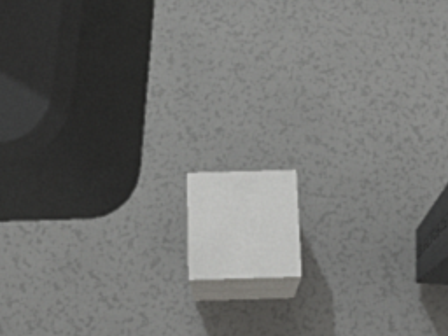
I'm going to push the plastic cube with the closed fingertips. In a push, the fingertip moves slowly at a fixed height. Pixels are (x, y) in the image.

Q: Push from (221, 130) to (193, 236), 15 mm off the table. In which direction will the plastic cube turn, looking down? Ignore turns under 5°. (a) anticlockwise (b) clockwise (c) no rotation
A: a
